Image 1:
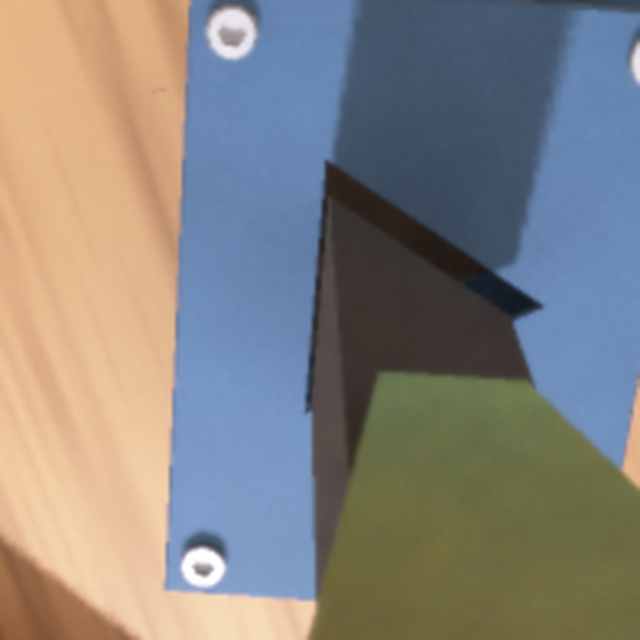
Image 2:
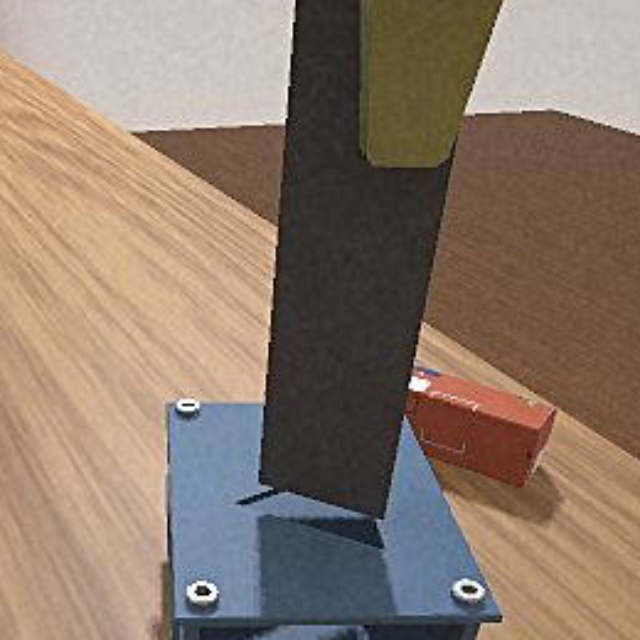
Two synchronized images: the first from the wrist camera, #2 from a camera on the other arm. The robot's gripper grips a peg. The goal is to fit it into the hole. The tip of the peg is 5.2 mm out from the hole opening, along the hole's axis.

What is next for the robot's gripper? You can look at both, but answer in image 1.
It's lined up and straight, so push it straight in.
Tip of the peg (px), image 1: (383, 308)
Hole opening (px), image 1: (391, 296)
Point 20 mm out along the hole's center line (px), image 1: (399, 351)
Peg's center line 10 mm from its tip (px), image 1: (387, 336)
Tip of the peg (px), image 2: (332, 483)
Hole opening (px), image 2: (324, 502)
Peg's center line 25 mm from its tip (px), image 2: (347, 377)
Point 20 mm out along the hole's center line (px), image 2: (335, 422)
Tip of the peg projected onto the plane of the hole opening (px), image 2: (330, 502)
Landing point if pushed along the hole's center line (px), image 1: (381, 295)
